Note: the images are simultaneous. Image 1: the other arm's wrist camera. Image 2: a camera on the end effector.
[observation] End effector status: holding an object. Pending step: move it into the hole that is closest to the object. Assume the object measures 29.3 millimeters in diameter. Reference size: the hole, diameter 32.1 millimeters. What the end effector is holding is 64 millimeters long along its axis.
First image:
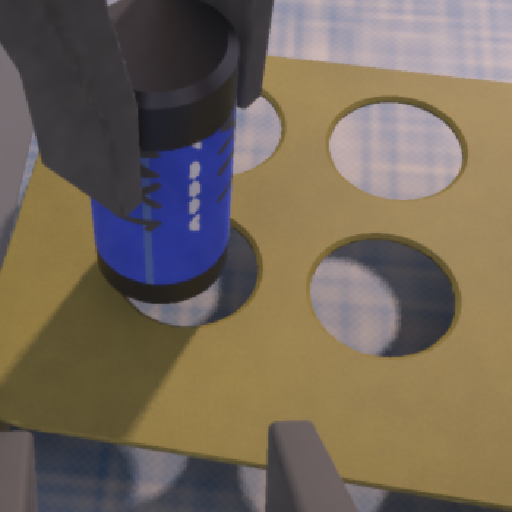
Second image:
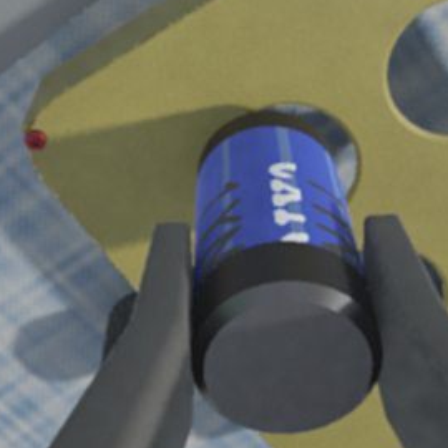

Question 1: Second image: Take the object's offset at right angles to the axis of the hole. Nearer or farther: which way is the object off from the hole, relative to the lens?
Nearer

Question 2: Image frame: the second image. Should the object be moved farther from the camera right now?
Yes

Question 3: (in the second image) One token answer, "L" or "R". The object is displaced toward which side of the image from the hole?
L

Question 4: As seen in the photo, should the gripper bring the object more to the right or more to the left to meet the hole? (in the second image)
It should bring it more to the right.

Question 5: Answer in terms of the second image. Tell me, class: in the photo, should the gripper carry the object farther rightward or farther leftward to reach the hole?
It should carry it farther rightward.
